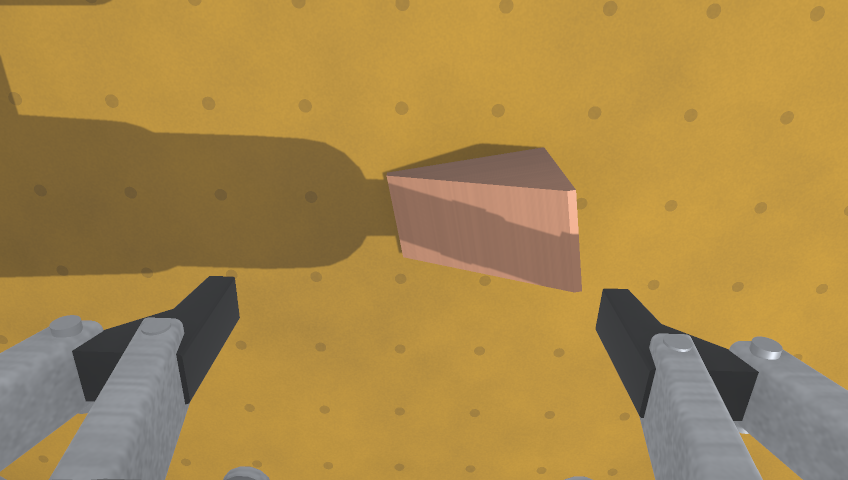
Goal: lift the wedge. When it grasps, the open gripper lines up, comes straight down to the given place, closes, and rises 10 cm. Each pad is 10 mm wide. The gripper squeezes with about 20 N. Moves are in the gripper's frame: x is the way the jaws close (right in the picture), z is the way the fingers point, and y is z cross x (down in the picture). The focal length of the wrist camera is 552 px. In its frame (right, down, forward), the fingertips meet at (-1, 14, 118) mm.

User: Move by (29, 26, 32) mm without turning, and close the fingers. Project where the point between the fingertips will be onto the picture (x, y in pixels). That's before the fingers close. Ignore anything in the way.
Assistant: (519, 329)

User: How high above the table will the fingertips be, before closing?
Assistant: 27 mm

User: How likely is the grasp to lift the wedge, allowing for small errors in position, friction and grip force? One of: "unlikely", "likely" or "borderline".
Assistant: unlikely
